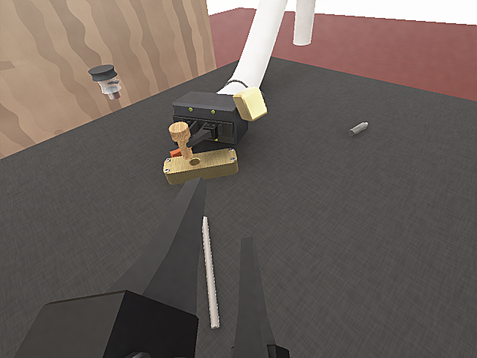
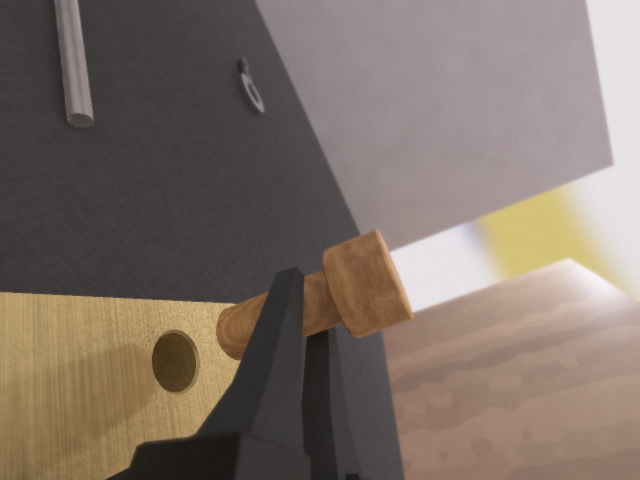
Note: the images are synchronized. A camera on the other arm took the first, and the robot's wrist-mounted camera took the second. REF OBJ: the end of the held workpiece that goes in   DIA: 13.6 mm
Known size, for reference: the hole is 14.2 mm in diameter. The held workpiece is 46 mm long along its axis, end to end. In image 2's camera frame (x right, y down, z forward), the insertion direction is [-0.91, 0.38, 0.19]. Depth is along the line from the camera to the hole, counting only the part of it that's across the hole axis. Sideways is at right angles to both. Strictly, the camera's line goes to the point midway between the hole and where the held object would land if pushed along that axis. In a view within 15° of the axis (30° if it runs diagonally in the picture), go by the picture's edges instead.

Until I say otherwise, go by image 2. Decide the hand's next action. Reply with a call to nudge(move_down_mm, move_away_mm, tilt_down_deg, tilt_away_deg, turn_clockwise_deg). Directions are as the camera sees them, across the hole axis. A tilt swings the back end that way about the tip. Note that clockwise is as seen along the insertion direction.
nudge(1.4, -6.4, 0, 0, 0)
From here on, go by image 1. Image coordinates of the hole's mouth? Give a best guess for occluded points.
(194, 161)
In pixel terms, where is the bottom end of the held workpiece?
(188, 157)
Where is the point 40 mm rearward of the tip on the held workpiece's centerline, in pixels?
(179, 131)
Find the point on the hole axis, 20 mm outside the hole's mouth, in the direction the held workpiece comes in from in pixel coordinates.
(191, 149)
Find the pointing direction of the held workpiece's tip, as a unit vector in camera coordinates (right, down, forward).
[0.06, 0.69, 0.72]
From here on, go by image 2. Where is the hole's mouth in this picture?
(177, 360)
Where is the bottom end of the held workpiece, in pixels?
(228, 335)
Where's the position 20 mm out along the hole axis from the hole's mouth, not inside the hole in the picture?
(247, 335)
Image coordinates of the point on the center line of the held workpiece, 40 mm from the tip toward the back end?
(371, 281)
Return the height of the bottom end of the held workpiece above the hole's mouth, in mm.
10.9 mm
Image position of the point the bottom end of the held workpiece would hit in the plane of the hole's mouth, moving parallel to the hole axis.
(193, 348)
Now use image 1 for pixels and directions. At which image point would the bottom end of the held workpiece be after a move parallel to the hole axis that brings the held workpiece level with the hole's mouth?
(190, 163)
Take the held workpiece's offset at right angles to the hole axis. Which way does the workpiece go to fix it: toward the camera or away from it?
Away from the camera, 1.1 mm.
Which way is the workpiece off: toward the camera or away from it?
Toward the camera, 1.1 mm.
